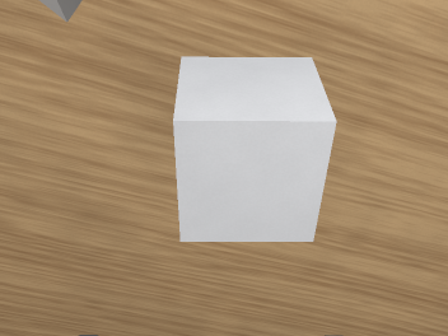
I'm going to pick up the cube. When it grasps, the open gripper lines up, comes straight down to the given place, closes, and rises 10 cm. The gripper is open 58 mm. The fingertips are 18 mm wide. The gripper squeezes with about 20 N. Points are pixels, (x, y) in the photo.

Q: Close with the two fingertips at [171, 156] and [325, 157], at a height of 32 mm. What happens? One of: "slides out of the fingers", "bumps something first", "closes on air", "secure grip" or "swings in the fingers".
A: secure grip
